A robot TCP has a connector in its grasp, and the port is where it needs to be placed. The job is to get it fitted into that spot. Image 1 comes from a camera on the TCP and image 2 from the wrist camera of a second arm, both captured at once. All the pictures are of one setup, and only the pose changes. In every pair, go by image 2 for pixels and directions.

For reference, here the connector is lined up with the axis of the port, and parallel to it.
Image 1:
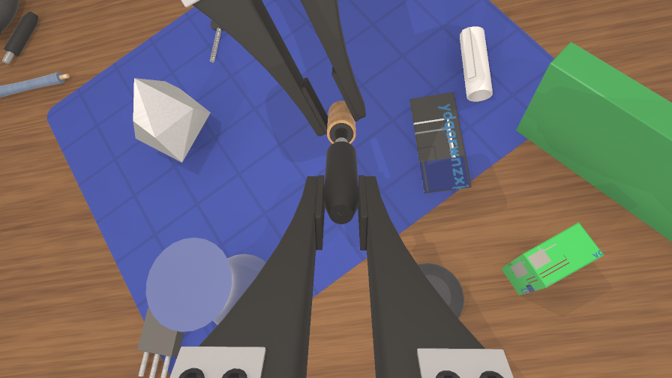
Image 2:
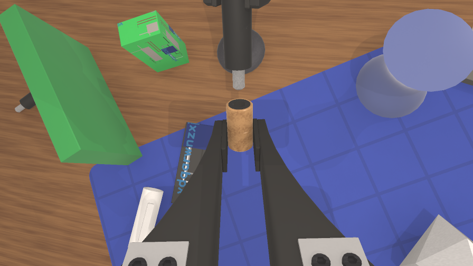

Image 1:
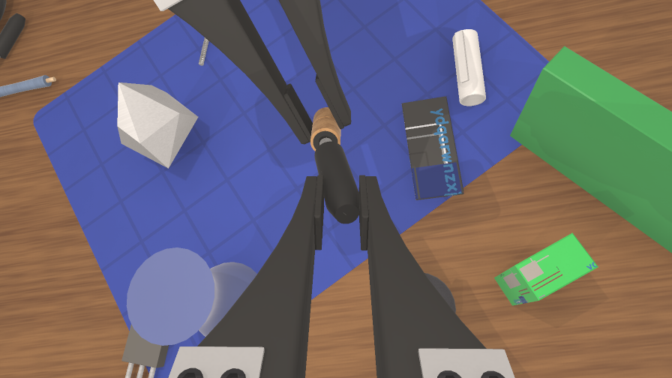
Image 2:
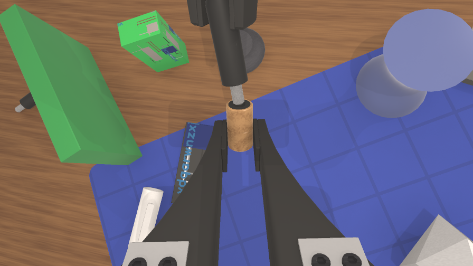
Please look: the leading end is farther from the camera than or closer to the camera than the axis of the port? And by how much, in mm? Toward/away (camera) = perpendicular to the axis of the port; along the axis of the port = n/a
0 mm
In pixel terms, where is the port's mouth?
(239, 104)

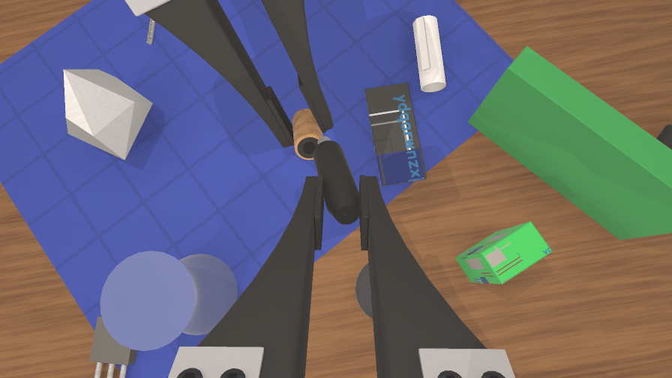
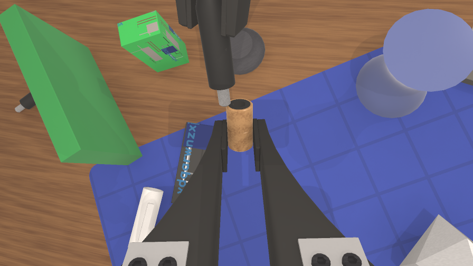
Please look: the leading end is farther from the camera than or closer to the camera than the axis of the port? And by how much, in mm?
0 mm
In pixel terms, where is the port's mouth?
(239, 104)

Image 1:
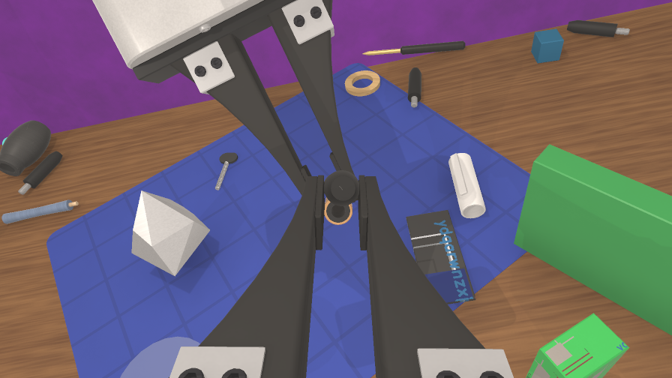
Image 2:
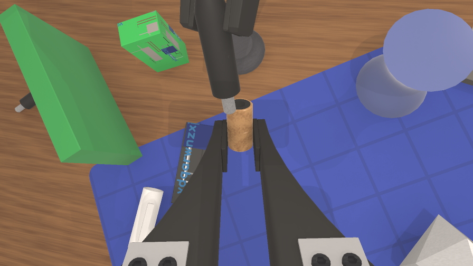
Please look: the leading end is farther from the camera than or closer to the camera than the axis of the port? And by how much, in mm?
10 mm closer
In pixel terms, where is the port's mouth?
(239, 104)
